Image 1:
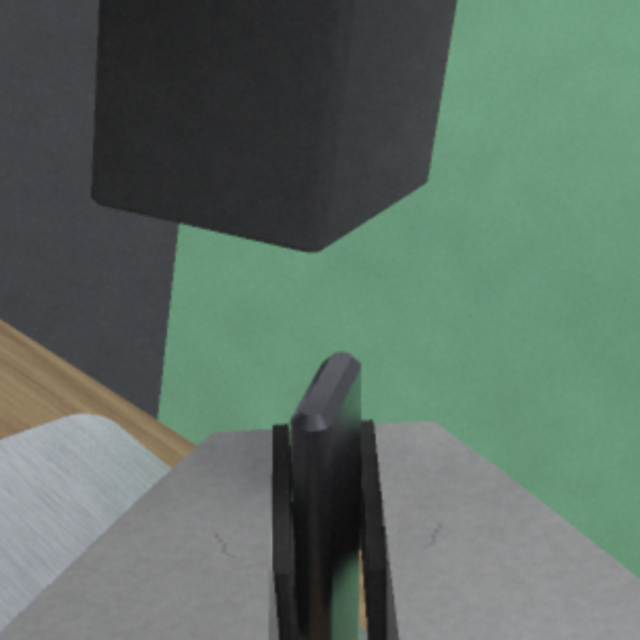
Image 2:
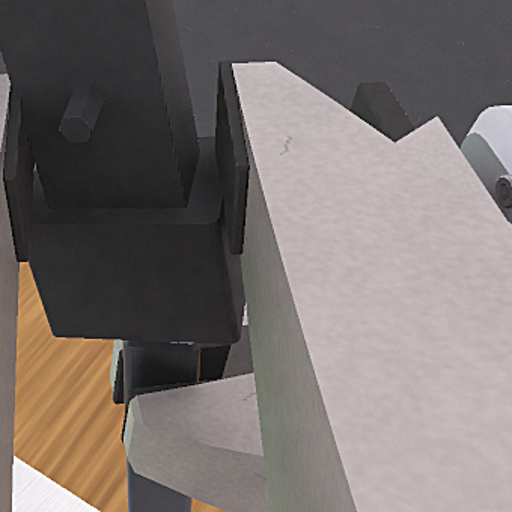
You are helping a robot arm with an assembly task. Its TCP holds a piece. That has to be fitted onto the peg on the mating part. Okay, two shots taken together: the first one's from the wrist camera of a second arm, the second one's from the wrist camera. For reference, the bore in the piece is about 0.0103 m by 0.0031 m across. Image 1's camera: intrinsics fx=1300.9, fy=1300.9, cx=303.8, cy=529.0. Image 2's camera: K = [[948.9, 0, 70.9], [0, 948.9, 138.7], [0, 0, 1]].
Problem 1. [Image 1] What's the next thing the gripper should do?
Swing the piece's tail end 7.8° left and 8.6° to the near side, pivoting on its leading end. Turn it 5.2° counterclockwise, as seen from its tail end. Move the piece 3 mm right and 2 mm to the near side. Then push it straight on.

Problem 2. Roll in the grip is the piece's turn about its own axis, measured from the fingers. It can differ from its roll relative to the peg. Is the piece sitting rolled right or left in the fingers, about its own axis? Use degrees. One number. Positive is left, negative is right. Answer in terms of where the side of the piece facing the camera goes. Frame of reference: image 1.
13.4

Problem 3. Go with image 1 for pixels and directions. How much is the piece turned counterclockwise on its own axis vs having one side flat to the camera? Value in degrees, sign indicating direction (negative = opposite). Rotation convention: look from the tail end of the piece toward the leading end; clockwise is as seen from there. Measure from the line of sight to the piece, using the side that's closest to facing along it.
-21.1
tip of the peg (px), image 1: (327, 382)
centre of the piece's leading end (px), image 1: (272, 192)
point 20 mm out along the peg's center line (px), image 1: (325, 79)
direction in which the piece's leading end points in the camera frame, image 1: [-0.12, 0.87, 0.47]
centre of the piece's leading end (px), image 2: (153, 295)
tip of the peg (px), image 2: (161, 336)
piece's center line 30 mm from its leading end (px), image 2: (101, 79)
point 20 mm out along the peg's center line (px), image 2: (163, 229)
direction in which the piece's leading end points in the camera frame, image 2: [0.22, 0.80, 0.56]
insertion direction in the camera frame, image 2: [0.05, 0.75, 0.66]
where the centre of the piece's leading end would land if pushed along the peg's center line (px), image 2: (153, 360)
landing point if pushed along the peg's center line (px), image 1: (278, 369)

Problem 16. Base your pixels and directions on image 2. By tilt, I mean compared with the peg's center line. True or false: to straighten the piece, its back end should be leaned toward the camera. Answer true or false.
true

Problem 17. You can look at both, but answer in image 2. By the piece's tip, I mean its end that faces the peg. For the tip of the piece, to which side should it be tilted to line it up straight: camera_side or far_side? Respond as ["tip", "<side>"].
["tip", "far_side"]
